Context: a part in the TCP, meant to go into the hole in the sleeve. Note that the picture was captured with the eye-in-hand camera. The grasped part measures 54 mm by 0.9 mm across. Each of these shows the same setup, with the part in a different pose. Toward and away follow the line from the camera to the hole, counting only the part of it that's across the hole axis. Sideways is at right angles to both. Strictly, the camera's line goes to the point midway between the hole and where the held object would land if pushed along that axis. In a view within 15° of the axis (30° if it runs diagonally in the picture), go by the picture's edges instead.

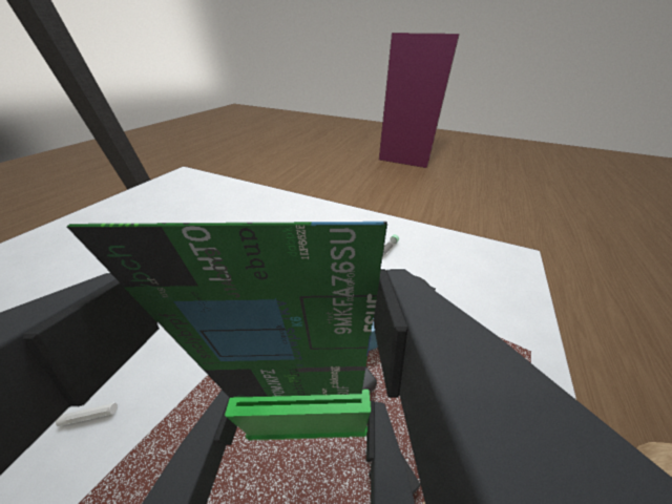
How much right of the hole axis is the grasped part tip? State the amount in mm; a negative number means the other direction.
-0.1

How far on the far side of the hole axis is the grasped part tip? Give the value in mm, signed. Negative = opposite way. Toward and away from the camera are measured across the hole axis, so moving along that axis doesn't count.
0.0

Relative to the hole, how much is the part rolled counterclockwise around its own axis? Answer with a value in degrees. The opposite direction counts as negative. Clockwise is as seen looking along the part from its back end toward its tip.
0

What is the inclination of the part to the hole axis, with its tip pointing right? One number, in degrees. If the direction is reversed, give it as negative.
0
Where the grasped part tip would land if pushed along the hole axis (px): (299, 402)
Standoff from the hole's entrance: 9.9 mm

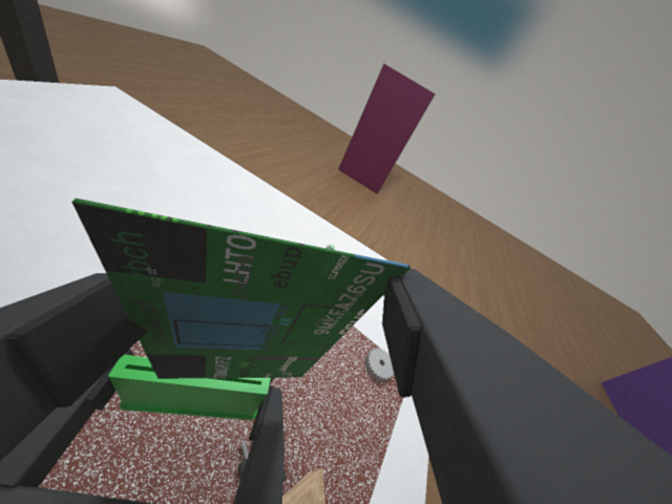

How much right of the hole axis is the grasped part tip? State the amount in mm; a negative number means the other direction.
14.9

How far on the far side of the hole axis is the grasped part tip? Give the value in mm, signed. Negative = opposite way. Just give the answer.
-6.1

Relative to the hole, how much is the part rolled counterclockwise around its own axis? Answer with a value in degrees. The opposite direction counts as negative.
7

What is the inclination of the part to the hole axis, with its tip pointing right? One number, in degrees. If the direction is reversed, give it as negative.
1
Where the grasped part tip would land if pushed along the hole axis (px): (232, 389)
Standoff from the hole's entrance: 14.9 mm

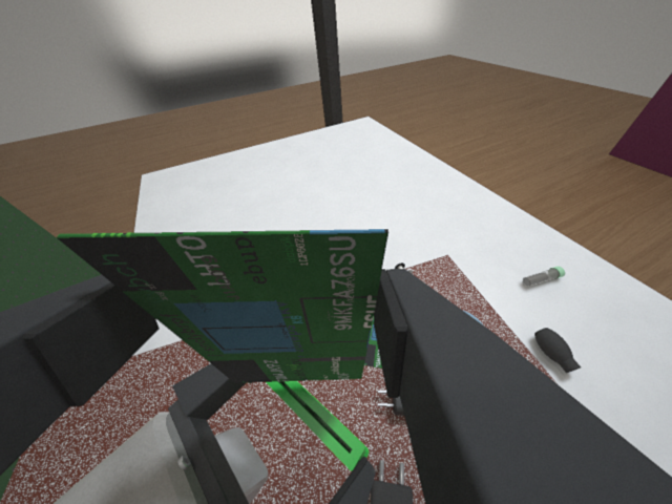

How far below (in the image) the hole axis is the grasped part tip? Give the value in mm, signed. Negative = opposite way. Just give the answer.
-6.8

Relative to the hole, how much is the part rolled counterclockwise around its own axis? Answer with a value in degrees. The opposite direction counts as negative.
40

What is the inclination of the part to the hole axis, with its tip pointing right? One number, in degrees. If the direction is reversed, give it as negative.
-4
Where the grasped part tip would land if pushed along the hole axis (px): (301, 382)
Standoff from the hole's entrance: 4.7 mm

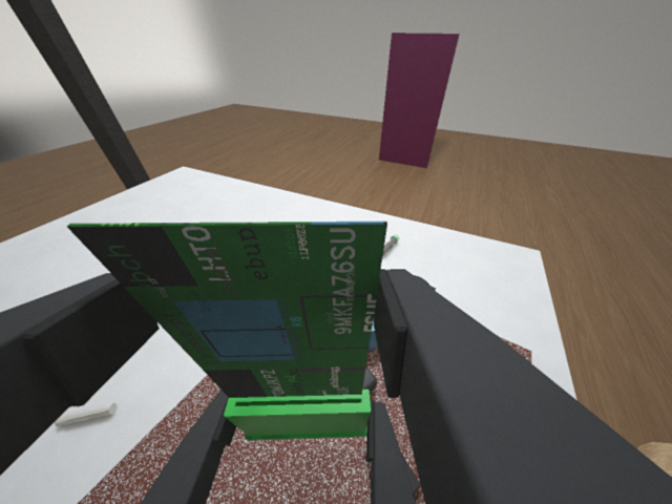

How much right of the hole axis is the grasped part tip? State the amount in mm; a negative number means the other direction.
0.0

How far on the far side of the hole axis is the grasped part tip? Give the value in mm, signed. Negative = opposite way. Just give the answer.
0.0

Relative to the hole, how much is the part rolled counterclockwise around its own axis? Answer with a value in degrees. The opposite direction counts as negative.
0

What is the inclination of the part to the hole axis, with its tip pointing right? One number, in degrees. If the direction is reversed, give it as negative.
0
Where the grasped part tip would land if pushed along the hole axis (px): (299, 402)
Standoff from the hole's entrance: 8.9 mm
